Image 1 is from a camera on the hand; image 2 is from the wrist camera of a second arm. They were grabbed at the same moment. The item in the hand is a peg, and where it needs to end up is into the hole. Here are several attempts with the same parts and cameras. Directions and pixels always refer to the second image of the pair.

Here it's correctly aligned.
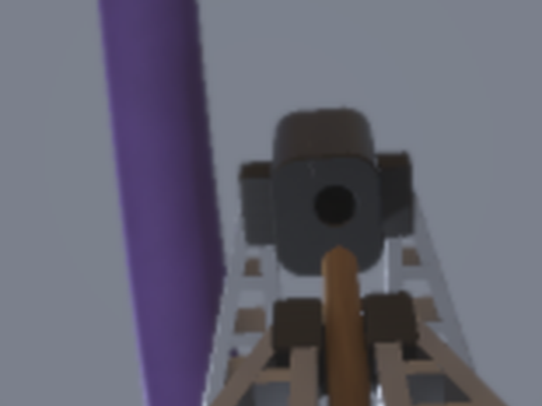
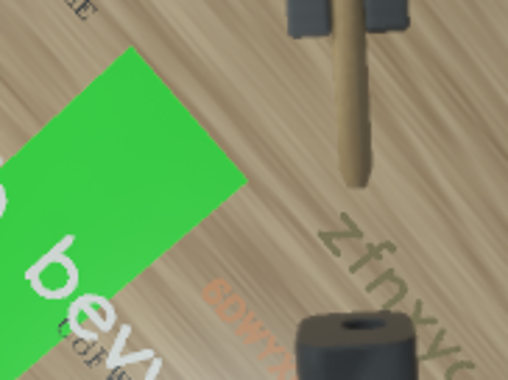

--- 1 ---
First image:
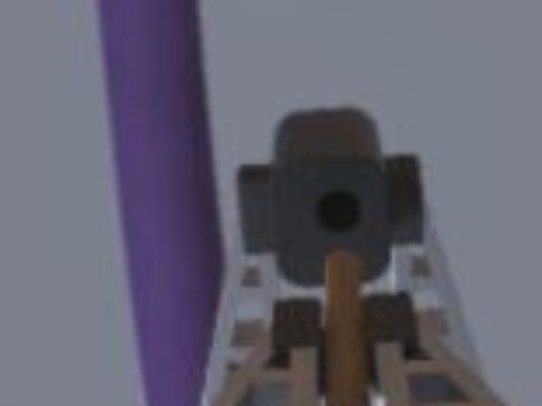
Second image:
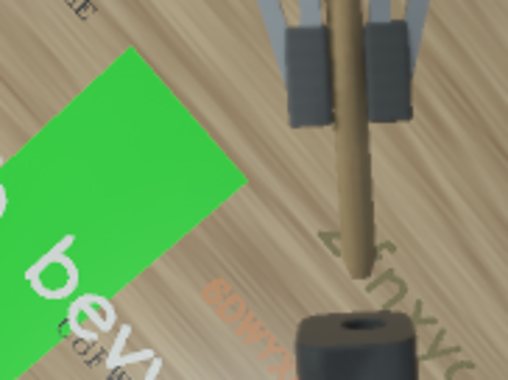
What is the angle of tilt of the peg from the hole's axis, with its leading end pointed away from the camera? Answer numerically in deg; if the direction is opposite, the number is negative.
-1
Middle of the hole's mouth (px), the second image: (364, 323)

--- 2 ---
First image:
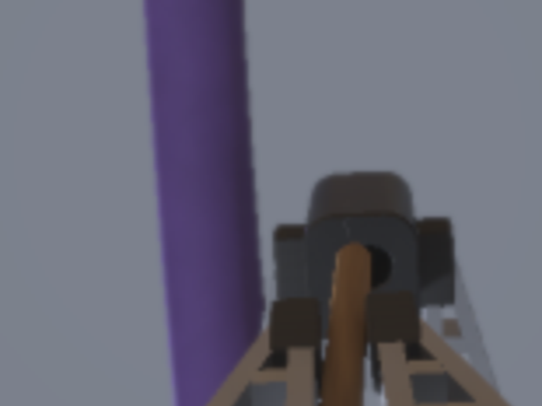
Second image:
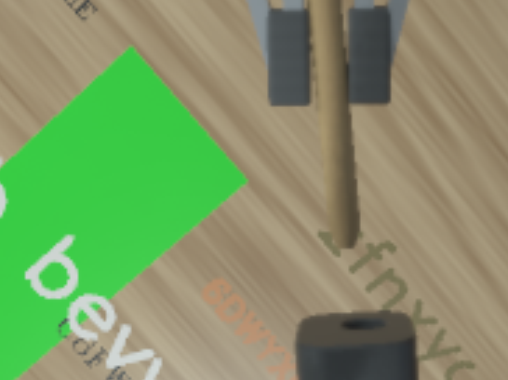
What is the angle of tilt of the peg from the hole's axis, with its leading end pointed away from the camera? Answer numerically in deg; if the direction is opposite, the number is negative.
7
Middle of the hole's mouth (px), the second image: (364, 323)

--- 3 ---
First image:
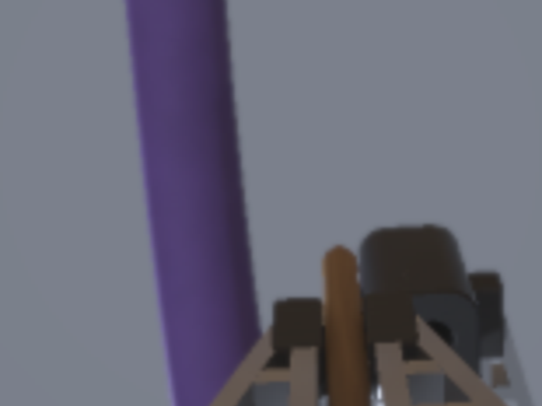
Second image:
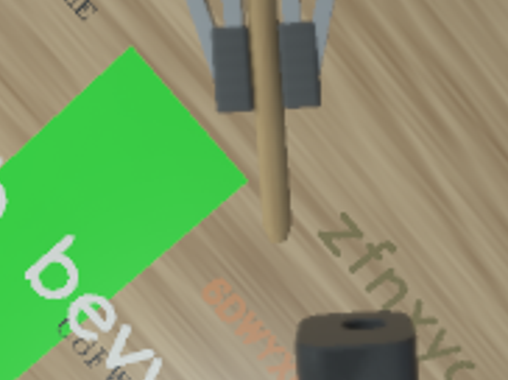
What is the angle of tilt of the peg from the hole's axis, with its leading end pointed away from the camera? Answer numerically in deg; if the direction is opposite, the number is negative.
0
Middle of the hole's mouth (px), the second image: (364, 323)

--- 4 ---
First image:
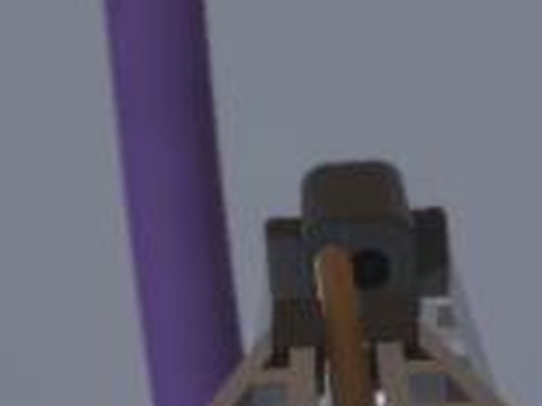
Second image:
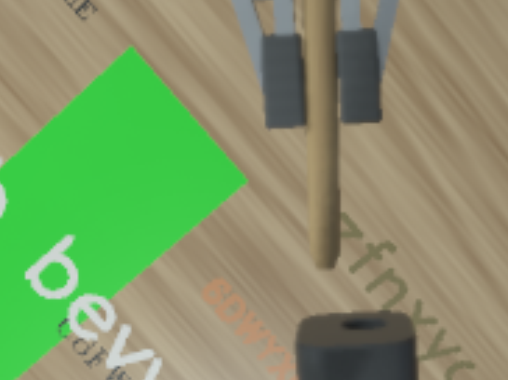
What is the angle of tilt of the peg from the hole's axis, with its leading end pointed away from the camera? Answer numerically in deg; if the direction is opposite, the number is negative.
1
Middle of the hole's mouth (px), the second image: (364, 323)
